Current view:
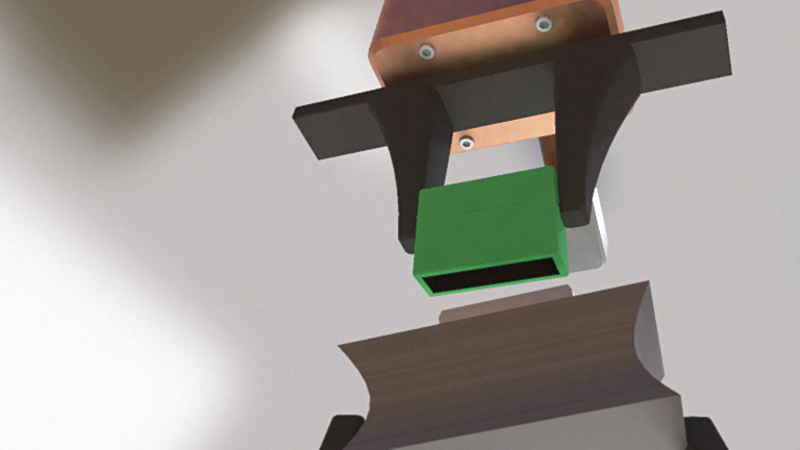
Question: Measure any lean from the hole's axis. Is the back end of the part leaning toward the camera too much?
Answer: Yes
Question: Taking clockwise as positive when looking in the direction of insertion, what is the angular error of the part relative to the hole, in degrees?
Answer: 3.8°
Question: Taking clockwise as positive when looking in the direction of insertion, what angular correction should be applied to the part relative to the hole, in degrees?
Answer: -3.8°
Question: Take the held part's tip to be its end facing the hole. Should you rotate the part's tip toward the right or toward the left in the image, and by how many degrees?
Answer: Toward the right, 6.0°
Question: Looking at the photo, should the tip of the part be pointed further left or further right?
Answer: It should be pointed further right.
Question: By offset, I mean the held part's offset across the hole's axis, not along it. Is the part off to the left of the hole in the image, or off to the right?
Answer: It's off to the right.
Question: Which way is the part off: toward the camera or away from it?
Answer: Toward the camera, 3.1 mm.
